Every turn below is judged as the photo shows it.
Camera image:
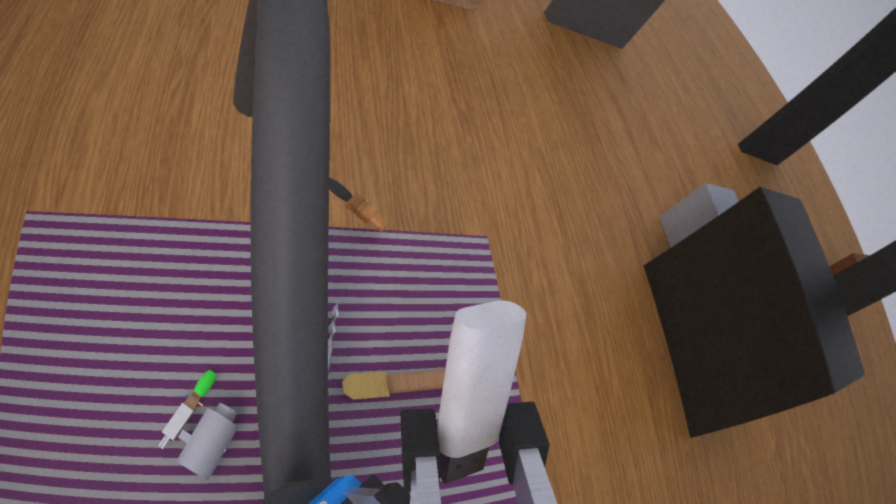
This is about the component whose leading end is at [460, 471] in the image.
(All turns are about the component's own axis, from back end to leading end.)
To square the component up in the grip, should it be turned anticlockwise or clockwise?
Clockwise
